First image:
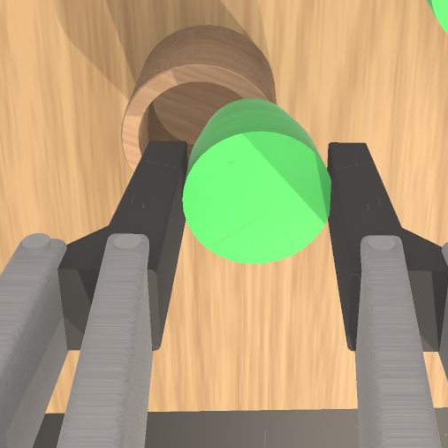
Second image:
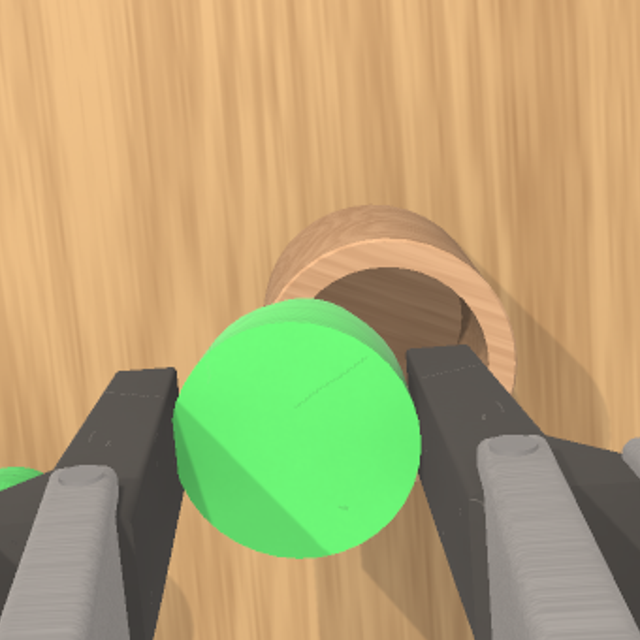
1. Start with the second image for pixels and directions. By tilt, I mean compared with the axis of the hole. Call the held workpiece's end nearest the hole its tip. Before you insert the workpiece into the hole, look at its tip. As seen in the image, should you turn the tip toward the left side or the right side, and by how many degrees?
The left side, 3 degrees
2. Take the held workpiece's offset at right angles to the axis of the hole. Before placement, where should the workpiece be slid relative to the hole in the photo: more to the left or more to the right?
It should be slid more to the right.
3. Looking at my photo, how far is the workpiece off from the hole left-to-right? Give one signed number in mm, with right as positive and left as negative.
-13 mm
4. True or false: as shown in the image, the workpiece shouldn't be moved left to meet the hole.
True
